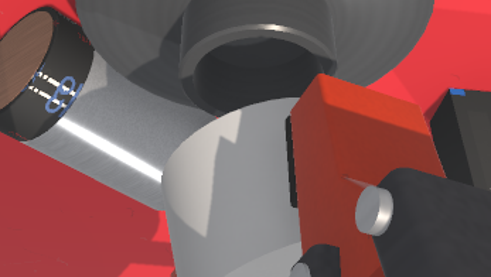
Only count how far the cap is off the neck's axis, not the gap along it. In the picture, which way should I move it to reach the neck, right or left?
left
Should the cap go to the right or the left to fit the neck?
It should go to the left.
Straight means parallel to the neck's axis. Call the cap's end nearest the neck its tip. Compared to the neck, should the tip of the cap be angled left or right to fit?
Right.
